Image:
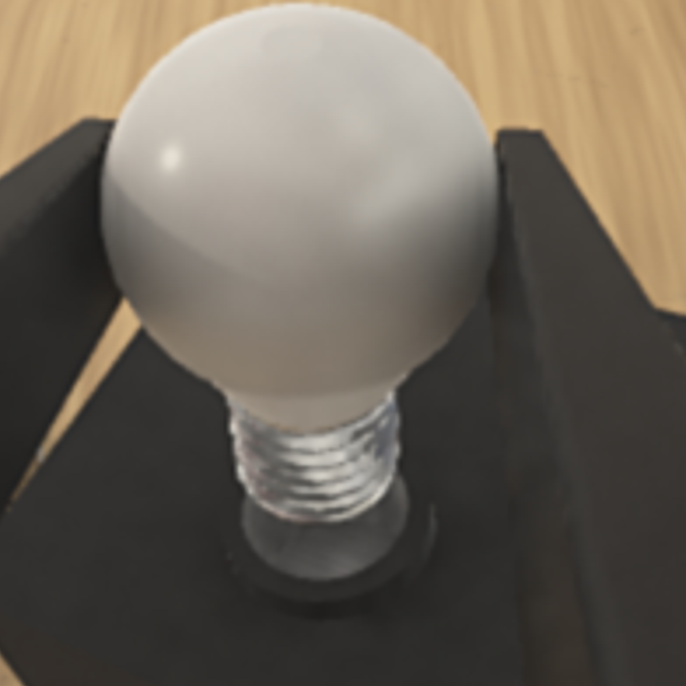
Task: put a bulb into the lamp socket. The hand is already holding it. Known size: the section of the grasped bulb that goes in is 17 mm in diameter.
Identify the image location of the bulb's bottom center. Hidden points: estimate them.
(317, 462)
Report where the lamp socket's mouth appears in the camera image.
(324, 507)
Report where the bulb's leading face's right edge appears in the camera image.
(389, 449)
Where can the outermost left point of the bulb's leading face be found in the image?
(245, 474)
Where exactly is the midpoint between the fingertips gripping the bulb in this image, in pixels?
(310, 206)
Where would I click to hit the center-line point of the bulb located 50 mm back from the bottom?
(293, 83)
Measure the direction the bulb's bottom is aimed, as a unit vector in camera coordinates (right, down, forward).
[0.01, 0.80, 0.60]
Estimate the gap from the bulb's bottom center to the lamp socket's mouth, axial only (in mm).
6.8 mm
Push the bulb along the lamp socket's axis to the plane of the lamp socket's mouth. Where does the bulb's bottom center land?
(325, 496)
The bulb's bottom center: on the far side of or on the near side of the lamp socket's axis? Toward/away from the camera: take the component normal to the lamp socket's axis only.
far side
